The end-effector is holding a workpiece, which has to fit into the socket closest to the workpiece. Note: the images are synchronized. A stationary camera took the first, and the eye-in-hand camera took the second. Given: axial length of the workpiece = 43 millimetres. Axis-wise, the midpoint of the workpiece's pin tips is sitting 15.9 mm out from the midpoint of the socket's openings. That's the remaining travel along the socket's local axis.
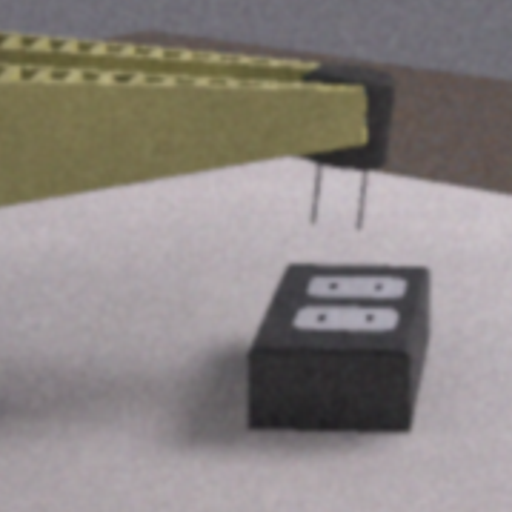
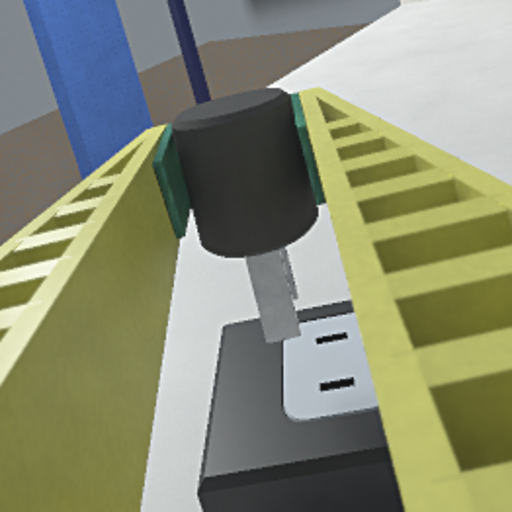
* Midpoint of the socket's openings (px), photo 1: (356, 286)
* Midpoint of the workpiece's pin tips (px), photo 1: (336, 224)
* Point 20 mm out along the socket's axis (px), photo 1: (355, 215)
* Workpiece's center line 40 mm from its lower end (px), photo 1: (352, 82)
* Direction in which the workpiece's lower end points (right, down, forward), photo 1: [-0.12, 0.93, 0.33]
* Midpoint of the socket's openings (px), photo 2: (334, 360)
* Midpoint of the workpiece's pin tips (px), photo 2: (283, 319)
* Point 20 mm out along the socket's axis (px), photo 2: (311, 274)
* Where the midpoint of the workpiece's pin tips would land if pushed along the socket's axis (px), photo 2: (303, 389)
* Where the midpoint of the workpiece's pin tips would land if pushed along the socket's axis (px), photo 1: (336, 280)
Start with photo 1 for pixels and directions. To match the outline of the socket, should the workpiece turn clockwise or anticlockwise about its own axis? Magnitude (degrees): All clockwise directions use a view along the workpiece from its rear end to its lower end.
Clockwise, 3°
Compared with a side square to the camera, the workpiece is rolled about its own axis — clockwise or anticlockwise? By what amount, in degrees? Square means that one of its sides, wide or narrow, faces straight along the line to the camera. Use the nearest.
Clockwise, 1°
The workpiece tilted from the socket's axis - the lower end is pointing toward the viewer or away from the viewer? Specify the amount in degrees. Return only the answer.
Away, 1°
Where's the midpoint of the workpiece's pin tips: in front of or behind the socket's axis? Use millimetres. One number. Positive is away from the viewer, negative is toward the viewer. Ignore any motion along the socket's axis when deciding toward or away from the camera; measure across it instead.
+7.3
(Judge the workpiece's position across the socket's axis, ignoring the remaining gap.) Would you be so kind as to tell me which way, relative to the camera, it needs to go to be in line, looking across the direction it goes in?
Toward the camera
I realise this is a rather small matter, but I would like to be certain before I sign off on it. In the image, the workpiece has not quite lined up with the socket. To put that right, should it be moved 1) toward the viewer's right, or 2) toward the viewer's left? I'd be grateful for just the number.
1
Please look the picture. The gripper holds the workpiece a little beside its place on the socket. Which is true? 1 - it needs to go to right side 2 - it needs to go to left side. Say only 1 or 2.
1
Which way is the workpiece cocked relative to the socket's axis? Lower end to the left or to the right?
Left
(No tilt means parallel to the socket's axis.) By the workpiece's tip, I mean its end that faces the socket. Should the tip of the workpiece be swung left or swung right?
It should be swung right.
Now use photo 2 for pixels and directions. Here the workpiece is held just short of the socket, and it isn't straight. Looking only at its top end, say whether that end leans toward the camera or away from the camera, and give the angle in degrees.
Away from the camera, 7°
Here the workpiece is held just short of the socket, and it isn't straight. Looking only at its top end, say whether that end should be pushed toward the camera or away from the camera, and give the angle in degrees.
Toward the camera, 7°
